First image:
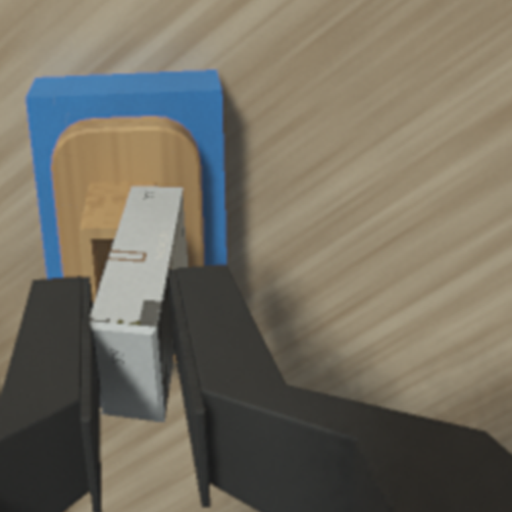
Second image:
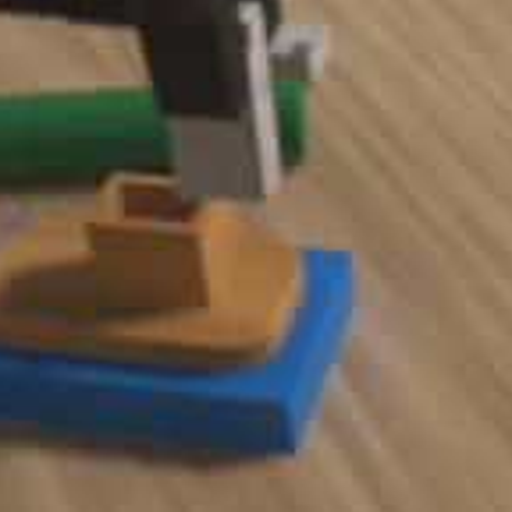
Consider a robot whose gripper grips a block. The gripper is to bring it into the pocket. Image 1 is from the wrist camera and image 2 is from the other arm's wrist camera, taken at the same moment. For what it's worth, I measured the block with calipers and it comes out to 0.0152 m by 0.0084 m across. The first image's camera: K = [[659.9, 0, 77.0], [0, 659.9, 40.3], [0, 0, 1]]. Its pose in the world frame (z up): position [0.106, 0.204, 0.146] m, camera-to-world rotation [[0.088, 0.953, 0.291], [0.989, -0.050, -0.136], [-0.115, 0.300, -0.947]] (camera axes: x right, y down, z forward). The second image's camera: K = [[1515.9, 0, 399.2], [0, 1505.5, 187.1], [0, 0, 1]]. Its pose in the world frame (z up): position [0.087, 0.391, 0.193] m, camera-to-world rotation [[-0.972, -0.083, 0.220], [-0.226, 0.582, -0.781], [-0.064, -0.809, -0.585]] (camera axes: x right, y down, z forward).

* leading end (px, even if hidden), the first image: [160, 224]
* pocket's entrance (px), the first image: [121, 277]
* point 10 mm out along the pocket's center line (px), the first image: [118, 312]
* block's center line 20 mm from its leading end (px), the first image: [142, 306]
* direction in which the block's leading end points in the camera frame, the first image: [0.25, -0.34, 0.91]
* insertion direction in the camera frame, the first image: [0.12, -0.30, 0.95]
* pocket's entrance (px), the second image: [154, 202]
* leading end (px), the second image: [230, 190]
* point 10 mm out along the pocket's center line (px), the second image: [145, 156]
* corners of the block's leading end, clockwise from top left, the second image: [198, 179], [277, 182], [264, 203], [183, 199]
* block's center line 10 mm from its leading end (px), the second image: [223, 137]
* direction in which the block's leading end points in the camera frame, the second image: [0.07, 0.88, 0.46]
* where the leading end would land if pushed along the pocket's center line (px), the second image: [238, 240]
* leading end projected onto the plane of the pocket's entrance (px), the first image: [160, 192]
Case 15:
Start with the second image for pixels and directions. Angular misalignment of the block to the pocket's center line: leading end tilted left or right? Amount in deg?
1° left
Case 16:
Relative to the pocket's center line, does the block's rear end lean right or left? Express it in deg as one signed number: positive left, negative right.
-1
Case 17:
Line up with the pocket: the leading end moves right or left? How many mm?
13 mm left
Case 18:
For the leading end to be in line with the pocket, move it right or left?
left
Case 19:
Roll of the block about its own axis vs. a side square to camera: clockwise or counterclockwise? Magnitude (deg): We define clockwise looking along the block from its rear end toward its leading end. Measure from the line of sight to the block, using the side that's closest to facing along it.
22° clockwise
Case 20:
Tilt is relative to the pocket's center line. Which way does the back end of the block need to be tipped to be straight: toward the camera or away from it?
The back end needs to be tipped toward the camera.
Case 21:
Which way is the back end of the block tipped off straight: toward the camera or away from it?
The back end is tipped away from the camera.
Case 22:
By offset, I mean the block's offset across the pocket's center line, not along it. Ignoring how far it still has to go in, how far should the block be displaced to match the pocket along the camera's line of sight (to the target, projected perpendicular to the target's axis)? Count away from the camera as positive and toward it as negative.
+16 mm
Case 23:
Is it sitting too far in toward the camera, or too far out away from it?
Too far in toward the camera
